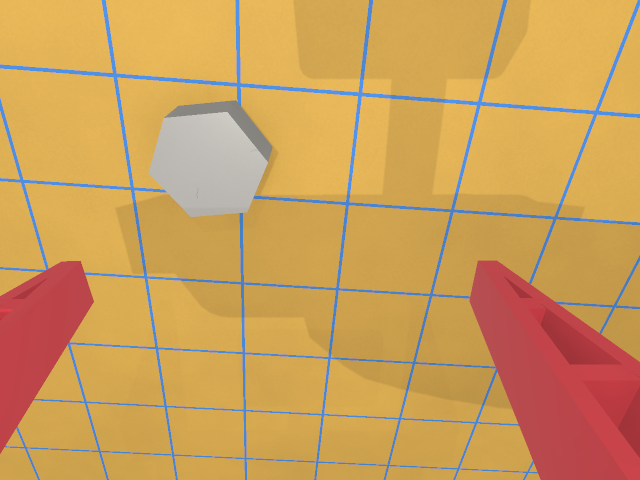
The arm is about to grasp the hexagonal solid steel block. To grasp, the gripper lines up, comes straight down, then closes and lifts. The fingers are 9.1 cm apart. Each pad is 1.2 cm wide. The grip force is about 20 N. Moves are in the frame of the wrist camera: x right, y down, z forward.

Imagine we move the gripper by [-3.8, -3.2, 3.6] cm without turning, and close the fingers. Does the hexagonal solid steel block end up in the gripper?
Yes

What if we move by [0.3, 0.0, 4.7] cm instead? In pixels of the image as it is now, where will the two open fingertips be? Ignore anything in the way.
[167, 268] and [433, 268]

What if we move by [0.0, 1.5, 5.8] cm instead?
[170, 306] and [418, 306]

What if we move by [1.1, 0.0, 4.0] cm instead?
[184, 270] and [462, 269]
